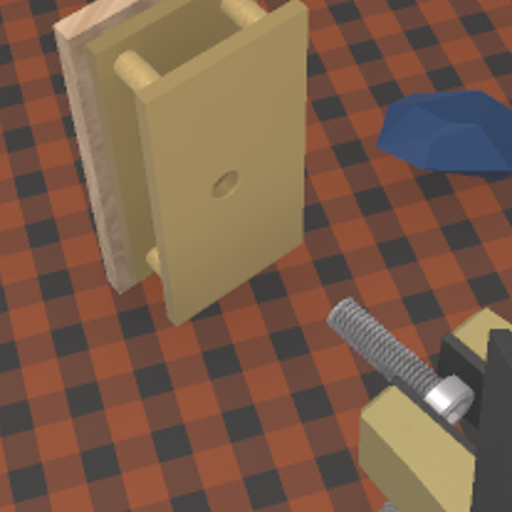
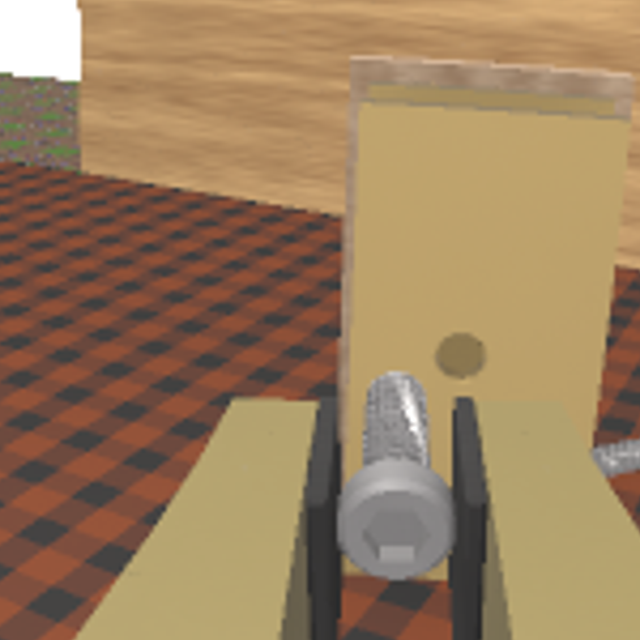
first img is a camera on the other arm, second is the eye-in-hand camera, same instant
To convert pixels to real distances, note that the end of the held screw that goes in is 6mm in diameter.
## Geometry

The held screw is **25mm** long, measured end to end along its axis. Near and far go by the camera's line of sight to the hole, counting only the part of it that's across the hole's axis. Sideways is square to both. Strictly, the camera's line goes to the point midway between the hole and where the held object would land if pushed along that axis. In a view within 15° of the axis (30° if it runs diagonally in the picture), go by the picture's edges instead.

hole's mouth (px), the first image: (226, 185)
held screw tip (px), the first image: (339, 311)
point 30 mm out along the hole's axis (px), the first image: (330, 289)
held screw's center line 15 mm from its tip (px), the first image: (407, 372)
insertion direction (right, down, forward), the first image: [-0.58, -0.63, 0.52]
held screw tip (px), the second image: (396, 398)
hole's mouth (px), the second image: (460, 358)
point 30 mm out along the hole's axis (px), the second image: (460, 465)
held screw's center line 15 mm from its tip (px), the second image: (396, 473)
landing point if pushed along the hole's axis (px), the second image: (413, 267)
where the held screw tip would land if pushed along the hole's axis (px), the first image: (192, 163)
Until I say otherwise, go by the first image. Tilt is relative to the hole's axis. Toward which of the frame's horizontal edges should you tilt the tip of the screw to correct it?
Toward the top edge
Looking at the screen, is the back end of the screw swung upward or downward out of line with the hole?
upward
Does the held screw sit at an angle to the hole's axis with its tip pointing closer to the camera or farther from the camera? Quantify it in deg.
1 degree closer
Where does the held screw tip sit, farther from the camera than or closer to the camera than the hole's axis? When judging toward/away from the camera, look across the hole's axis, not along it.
closer
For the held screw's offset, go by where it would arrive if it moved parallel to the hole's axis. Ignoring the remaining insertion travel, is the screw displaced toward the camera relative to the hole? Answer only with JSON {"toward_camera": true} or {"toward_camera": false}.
{"toward_camera": true}
